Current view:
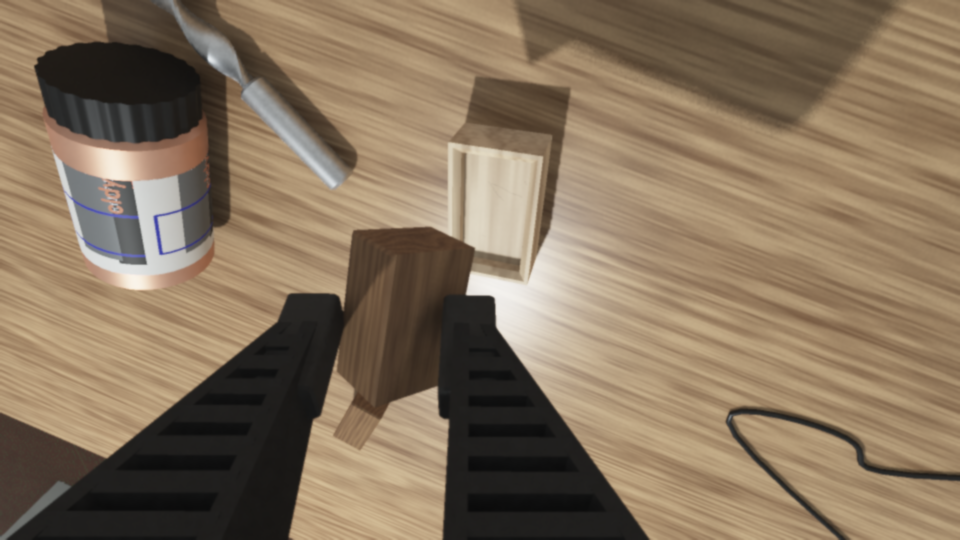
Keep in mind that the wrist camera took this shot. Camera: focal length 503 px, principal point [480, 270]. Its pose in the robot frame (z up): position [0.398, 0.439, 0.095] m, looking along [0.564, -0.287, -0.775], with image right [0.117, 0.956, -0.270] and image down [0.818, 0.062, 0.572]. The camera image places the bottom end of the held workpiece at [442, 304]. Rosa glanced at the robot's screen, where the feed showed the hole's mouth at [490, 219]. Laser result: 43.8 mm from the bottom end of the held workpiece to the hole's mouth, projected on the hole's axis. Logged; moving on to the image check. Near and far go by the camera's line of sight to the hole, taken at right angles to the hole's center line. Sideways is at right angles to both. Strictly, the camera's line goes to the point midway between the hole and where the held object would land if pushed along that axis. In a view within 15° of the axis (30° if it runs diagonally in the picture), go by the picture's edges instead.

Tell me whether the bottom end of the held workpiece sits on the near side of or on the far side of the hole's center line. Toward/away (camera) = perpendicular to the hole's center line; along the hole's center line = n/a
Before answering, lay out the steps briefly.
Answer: Leading end at [442, 304], hole at [490, 219]
Gap along the axis ≈ 43.8 mm
Pushed straight in, it lands at [490, 212]
Its miss has a component of 6.3 px to the near side
Scale that way ≈ 2.82 px/mm
Offset = 6.3 / 2.82 = 2.2 mm
Answer: near side
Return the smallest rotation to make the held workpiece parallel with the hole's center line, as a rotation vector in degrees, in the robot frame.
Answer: [-29, 25, 0]
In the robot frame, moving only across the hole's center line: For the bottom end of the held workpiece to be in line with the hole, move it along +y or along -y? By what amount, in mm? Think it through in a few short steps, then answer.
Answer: Move right ≈ 1.0 mm, along [0.50, 0.87, 0.00]
Move to the far side ≈ 2.2 mm, along [0.87, -0.50, 0.00]
y: 1.0 × 0.87 + 2.2 × -0.5 = -0.2 mm
Answer: 0.2 mm -y
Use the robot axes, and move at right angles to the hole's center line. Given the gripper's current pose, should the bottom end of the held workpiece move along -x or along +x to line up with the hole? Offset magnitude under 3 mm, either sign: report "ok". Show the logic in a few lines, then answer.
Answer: Move right ≈ 1.0 mm, along [0.50, 0.87, 0.00]
Move to the far side ≈ 2.2 mm, along [0.87, -0.50, 0.00]
x: 1.0 × 0.5 + 2.2 × 0.87 = 2.4 mm
Answer: ok
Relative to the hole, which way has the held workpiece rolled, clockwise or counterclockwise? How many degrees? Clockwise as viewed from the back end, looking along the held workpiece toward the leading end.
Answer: 2 degrees counterclockwise
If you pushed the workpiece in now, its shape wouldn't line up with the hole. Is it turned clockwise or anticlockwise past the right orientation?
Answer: It's turned anticlockwise past it.
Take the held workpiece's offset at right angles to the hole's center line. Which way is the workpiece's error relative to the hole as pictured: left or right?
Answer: Left
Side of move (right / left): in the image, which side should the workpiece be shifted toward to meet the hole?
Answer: Right
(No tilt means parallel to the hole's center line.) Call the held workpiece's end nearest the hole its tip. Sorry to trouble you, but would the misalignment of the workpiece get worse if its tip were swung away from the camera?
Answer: Yes
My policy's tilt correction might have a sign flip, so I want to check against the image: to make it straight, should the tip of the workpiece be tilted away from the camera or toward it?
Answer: The tip should be tilted toward the camera.
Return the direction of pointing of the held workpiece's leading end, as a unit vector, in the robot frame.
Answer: [0.40, 0.46, -0.79]
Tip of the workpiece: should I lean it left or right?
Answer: Left.
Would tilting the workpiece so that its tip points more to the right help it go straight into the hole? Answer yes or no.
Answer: no
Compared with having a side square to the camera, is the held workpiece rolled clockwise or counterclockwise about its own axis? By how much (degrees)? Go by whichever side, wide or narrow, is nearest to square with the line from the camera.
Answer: 30 degrees clockwise
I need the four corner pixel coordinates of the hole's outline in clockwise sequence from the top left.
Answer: [459, 154], [529, 165], [518, 275], [457, 263]
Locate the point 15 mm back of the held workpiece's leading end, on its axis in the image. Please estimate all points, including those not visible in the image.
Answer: [387, 314]
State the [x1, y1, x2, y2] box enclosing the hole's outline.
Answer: [457, 154, 529, 275]
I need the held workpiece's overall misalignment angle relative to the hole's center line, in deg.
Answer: 38
